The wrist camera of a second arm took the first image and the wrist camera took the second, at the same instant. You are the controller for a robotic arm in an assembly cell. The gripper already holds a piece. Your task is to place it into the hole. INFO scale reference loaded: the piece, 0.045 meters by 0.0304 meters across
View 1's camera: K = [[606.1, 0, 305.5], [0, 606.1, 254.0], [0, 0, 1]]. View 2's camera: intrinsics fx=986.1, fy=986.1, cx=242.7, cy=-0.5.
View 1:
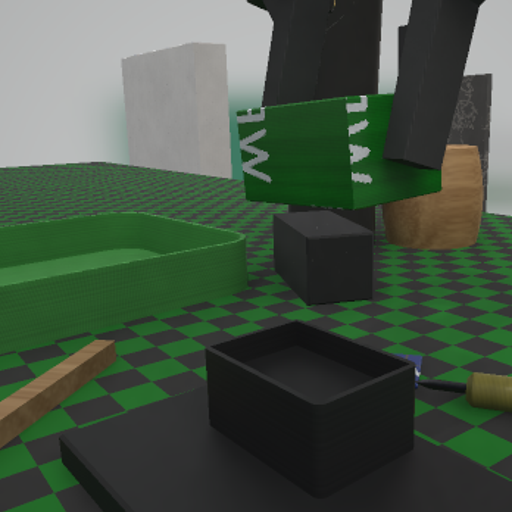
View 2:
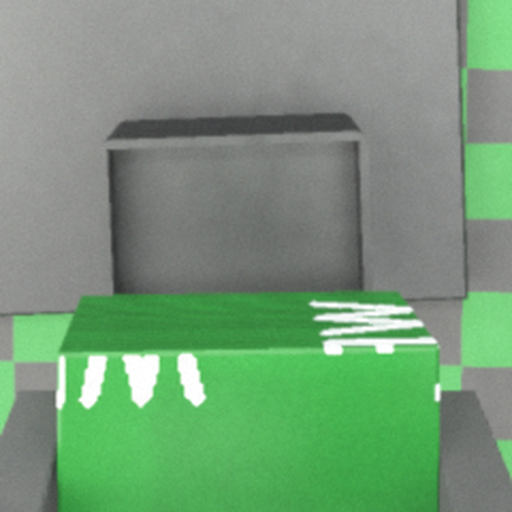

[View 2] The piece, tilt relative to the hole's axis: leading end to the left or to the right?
left
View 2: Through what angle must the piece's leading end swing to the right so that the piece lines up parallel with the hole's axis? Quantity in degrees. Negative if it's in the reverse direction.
3
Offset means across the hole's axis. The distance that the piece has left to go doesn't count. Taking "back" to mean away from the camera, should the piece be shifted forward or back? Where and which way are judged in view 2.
forward
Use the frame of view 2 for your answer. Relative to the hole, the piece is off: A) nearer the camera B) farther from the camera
B
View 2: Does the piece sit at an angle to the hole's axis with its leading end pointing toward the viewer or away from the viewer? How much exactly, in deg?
away, 3 deg
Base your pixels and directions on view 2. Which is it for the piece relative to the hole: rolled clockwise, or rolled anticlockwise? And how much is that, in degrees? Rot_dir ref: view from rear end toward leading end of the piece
clockwise, 2 deg
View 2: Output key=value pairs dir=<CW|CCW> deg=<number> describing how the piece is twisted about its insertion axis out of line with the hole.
dir=CW deg=2
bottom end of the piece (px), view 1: (338, 196)
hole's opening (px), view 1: (305, 354)
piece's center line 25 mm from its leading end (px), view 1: (331, 101)
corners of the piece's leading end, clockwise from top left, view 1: (248, 201), (327, 186), (439, 191), (354, 210)
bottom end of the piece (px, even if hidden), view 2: (240, 399)
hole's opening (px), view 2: (236, 230)
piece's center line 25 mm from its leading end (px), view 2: (250, 481)
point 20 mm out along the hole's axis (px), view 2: (235, 262)
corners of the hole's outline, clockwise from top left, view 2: (107, 149), (359, 140), (364, 310), (114, 319)
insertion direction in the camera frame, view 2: [0.00, -0.03, 1.00]
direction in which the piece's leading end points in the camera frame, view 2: [-0.05, 0.02, 1.00]
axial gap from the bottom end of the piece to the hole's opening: 42 mm
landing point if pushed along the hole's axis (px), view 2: (241, 301)
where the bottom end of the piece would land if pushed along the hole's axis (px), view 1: (340, 342)
